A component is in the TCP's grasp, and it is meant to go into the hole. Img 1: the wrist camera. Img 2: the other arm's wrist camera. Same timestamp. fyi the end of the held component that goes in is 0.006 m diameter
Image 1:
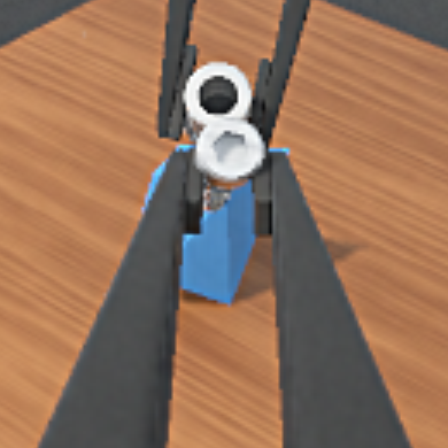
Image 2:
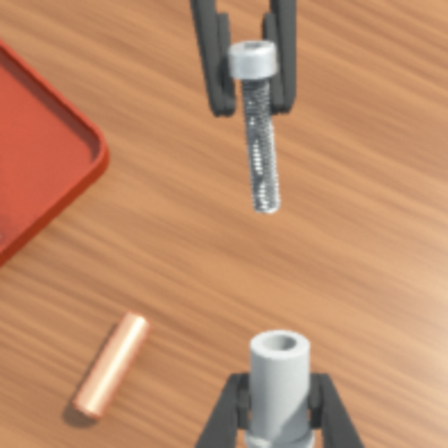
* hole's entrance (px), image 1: (218, 95)
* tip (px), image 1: (210, 195)
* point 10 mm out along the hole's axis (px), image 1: (217, 85)
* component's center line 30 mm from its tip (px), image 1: (228, 154)
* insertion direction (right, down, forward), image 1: [0.01, 0.12, 0.99]
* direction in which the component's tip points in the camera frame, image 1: [-0.09, 0.22, 0.97]
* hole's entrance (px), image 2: (279, 342)
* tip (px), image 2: (266, 207)
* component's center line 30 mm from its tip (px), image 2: (252, 63)
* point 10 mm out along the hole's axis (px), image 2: (279, 298)
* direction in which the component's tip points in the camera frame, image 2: [0.08, 0.80, 0.59]
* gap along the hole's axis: 22.3 mm
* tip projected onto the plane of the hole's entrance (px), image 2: (267, 302)
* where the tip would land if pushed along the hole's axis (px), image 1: (211, 207)
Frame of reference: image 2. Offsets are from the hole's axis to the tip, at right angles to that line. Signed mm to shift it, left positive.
-2.6 mm
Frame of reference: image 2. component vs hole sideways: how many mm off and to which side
2.6 mm, left
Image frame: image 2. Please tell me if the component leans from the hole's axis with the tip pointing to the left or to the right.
right
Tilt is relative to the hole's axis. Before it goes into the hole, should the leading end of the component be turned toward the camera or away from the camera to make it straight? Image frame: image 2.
toward
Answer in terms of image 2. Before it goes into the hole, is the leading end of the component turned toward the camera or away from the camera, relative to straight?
away
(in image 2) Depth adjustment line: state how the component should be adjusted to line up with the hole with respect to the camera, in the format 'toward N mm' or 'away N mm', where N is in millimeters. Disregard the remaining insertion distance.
toward 20.6 mm
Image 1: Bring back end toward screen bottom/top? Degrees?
Toward screen bottom, 6°
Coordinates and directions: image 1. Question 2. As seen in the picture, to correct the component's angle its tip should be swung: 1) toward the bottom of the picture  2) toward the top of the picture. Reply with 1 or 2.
2
